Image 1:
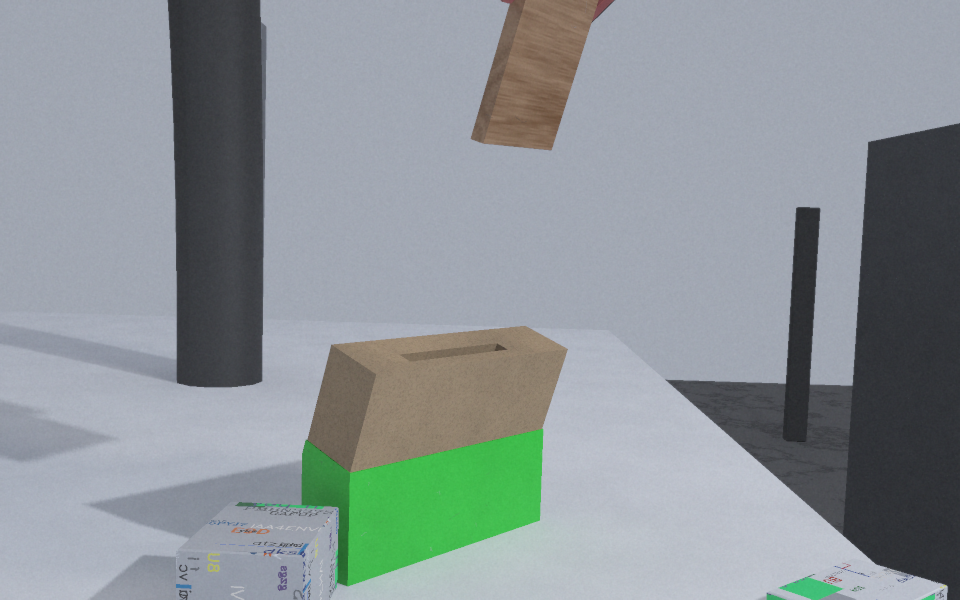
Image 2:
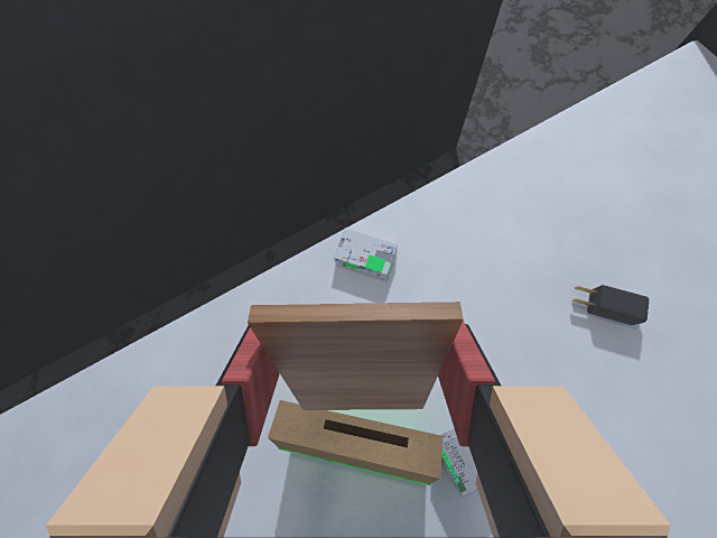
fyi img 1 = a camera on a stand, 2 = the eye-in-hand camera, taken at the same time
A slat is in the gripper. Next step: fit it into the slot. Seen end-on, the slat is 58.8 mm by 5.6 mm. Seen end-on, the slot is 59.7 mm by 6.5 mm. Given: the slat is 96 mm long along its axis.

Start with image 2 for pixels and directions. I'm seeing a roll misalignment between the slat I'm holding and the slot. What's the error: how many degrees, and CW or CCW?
12° CCW
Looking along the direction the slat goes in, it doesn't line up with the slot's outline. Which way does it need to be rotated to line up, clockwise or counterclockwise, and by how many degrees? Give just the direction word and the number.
clockwise 12
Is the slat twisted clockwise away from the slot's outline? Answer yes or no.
No
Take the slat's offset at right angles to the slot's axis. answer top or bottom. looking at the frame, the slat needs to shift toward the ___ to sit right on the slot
top
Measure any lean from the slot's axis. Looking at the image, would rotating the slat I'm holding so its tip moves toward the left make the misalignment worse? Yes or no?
No
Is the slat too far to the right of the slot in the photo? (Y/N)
N
